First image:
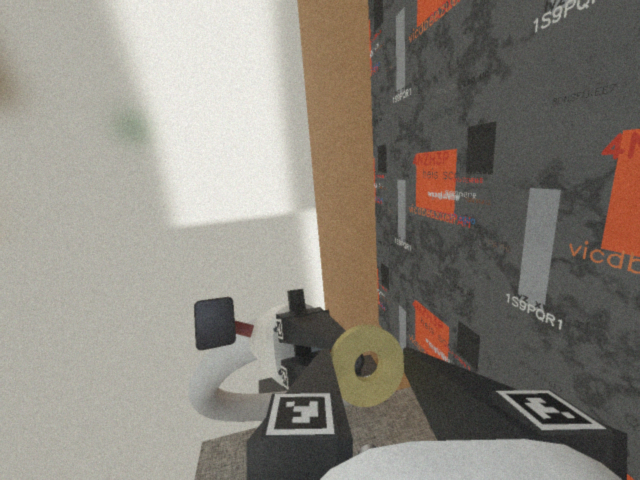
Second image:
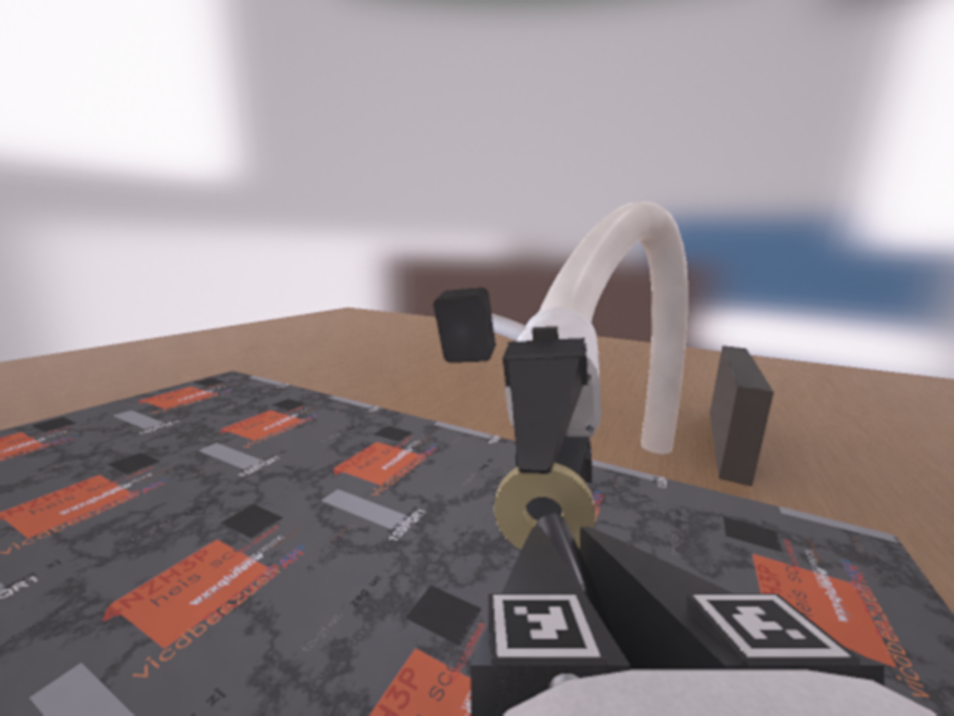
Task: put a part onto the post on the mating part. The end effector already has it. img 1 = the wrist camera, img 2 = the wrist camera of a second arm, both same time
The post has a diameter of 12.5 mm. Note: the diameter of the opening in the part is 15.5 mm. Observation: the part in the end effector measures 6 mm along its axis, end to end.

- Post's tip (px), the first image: (354, 360)
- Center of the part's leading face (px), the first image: (364, 362)
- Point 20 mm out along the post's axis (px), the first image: (360, 364)
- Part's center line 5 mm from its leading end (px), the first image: (368, 366)
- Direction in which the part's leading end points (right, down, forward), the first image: [-0.21, 0.04, 0.98]
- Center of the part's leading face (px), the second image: (543, 514)
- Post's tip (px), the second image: (549, 523)
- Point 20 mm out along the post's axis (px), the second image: (536, 487)
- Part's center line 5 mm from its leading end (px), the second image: (544, 506)
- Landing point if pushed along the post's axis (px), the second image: (550, 532)
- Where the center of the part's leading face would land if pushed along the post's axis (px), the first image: (361, 360)
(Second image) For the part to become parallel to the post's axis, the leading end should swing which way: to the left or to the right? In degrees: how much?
Right, 14°
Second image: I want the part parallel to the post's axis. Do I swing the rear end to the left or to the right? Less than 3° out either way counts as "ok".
Left
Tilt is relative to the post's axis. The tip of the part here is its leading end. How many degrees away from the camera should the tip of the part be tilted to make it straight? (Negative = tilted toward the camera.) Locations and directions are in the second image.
14°
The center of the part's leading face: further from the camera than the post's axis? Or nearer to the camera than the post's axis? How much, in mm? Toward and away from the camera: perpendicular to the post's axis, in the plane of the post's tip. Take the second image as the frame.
Further, 4.2 mm
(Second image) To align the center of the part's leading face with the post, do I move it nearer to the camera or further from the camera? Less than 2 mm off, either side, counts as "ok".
Nearer
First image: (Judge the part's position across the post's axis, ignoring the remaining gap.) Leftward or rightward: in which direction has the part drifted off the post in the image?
Rightward
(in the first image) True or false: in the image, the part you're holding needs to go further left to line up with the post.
True
